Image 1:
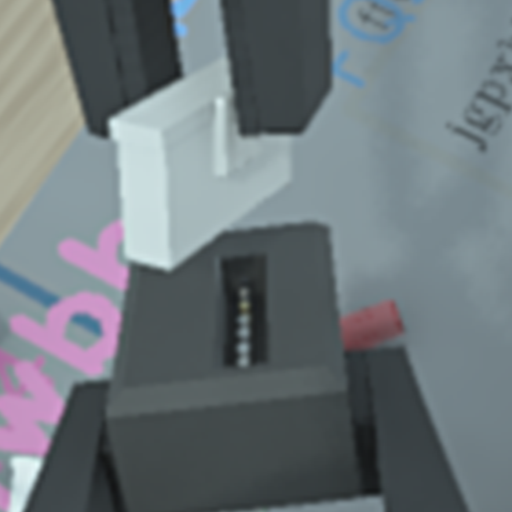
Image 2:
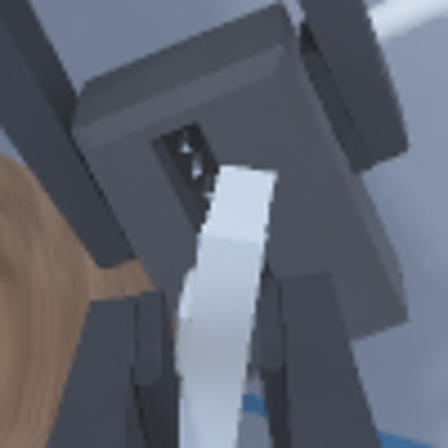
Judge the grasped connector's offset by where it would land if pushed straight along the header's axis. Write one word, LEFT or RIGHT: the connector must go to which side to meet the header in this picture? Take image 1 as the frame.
RIGHT
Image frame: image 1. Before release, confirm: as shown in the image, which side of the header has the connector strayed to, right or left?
Left
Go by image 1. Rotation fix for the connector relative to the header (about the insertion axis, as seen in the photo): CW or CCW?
CCW
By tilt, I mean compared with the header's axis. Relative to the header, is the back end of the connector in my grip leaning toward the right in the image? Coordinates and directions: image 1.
Yes
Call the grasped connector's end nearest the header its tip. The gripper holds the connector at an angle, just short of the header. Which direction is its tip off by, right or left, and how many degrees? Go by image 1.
Left, 6 degrees
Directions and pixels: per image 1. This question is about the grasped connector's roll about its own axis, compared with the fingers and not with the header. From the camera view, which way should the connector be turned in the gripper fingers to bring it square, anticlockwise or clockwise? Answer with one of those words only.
anticlockwise
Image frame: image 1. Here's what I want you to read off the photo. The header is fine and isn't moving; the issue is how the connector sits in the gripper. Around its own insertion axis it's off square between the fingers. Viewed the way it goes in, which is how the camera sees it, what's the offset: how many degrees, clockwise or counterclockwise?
15 degrees clockwise
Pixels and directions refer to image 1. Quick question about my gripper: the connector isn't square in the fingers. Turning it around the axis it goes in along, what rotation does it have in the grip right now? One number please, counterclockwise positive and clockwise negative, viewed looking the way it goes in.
-15°
